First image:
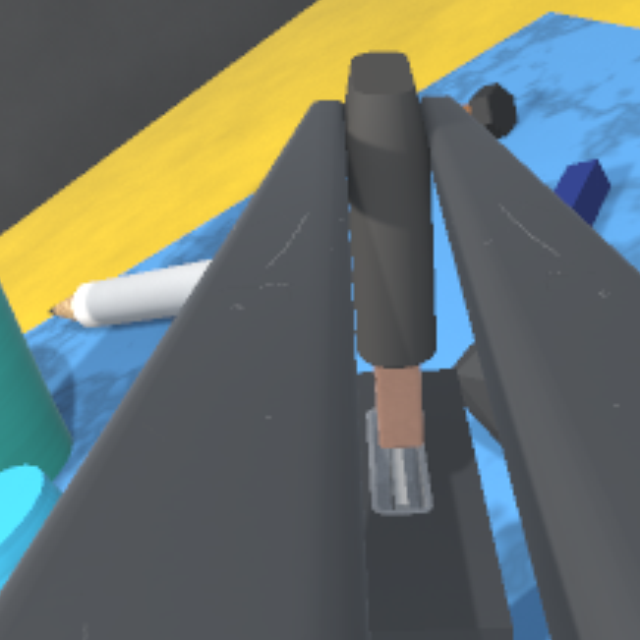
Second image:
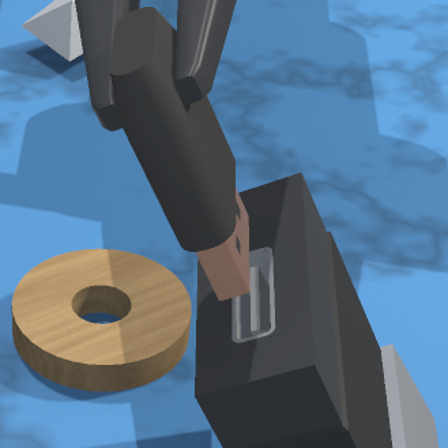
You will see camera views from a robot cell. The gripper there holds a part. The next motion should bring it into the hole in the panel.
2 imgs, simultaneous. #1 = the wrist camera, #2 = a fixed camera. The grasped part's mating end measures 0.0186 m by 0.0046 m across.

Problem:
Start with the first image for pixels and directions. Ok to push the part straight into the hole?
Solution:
Yes. It's lined up and straight, so guide it straight in.
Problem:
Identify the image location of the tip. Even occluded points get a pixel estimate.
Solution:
[396, 400]
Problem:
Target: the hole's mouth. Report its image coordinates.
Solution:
[397, 456]
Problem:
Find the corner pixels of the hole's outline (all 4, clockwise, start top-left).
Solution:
[371, 411], [413, 409], [427, 509], [378, 510]
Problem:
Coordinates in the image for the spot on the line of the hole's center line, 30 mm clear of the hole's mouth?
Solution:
[388, 213]
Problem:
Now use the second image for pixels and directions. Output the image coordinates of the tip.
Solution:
[234, 257]
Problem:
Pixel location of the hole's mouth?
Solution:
[252, 293]
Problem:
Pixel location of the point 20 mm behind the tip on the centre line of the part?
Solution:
[184, 150]
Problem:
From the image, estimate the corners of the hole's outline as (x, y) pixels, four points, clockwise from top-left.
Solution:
[236, 258], [268, 249], [271, 331], [236, 340]
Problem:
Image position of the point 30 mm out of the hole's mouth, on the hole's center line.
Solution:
[176, 136]
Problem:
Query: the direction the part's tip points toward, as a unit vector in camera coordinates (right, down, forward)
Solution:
[0.45, 0.70, 0.56]
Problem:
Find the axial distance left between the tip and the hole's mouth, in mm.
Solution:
7 mm
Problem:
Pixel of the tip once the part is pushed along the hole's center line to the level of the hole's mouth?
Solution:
[252, 294]
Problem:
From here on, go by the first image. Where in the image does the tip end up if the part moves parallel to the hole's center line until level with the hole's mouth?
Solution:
[398, 456]
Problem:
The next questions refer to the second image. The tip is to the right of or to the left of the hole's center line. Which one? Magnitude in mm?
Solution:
0 mm
